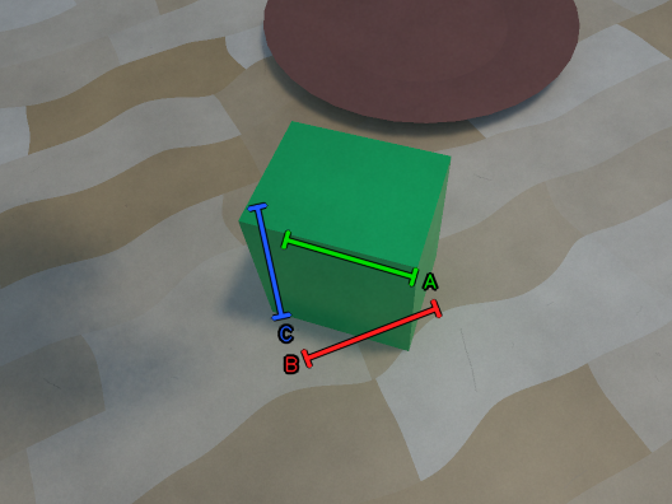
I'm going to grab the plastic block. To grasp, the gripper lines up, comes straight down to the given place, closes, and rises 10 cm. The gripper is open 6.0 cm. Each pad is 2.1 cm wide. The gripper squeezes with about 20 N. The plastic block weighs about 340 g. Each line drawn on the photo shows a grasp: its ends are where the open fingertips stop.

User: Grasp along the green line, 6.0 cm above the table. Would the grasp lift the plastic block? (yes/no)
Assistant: no
